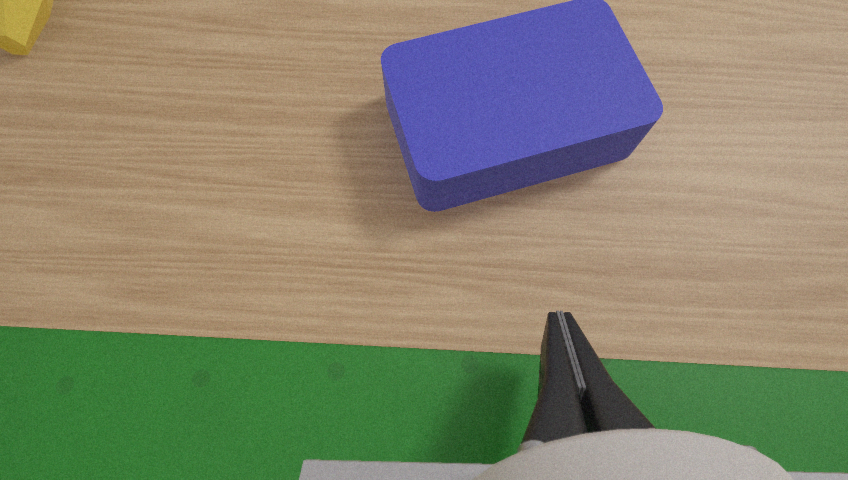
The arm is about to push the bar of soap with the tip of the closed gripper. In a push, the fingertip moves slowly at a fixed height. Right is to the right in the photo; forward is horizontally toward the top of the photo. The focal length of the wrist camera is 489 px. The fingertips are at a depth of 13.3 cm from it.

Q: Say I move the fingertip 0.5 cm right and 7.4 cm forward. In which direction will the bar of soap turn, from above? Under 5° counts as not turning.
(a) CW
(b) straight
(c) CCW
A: c

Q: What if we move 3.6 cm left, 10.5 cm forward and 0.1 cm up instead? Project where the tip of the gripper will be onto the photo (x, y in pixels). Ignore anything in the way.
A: (421, 19)
